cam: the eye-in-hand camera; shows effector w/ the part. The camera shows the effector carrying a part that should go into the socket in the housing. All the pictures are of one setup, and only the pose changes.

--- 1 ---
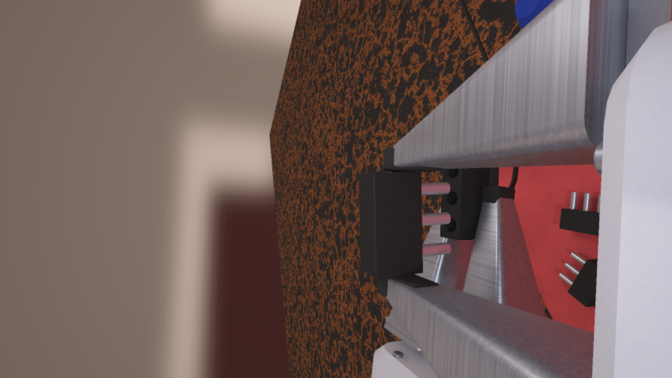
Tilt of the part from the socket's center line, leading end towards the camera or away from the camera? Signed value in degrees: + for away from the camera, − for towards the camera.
-5
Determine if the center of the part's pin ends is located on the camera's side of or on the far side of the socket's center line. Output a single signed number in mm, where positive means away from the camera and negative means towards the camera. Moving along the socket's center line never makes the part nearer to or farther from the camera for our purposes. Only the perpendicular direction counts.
-11
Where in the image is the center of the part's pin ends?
[446, 218]
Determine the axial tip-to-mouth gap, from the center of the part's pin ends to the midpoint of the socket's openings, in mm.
12 mm

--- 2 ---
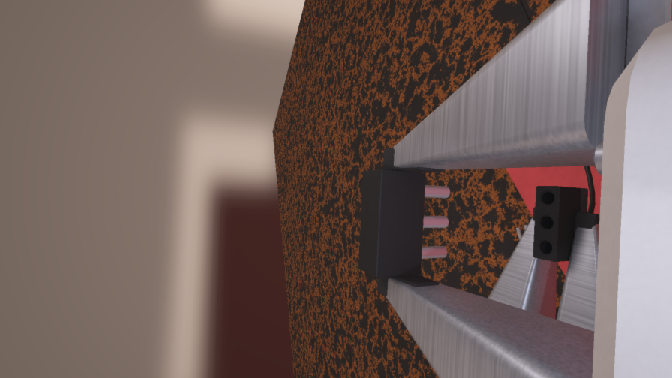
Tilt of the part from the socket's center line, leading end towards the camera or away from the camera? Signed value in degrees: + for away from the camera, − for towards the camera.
0
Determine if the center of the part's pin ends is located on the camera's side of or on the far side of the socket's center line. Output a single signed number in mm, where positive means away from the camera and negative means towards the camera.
0
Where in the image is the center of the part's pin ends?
[444, 222]
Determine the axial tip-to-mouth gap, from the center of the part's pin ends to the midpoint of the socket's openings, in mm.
65 mm

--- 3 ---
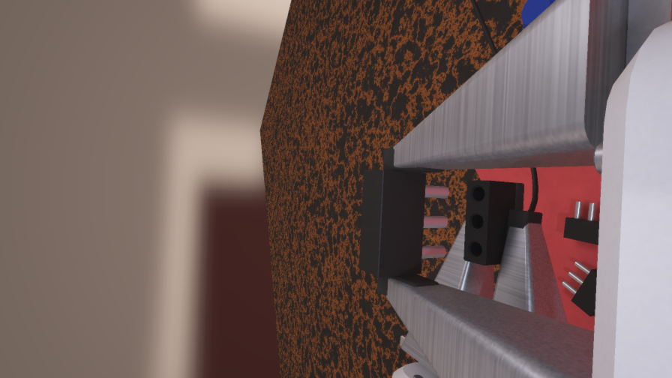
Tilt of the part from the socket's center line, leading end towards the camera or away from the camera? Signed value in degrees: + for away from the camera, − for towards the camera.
0
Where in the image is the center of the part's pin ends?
[443, 221]
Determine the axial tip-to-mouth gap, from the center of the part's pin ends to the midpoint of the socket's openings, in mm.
19 mm

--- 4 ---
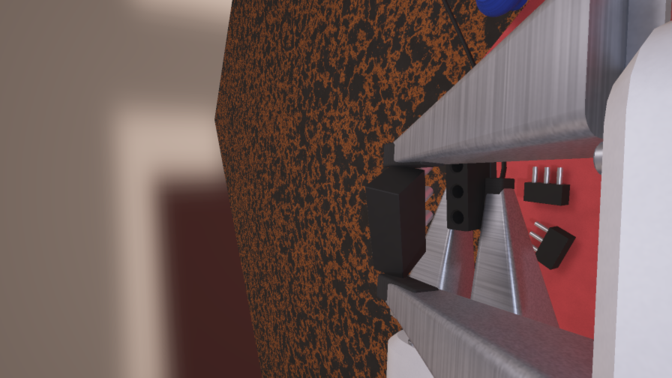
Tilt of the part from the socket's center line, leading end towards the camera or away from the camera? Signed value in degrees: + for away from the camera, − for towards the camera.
11
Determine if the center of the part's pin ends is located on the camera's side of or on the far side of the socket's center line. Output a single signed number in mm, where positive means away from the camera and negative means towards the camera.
-3
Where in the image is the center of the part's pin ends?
[428, 190]
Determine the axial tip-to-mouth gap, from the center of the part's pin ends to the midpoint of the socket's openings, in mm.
22 mm
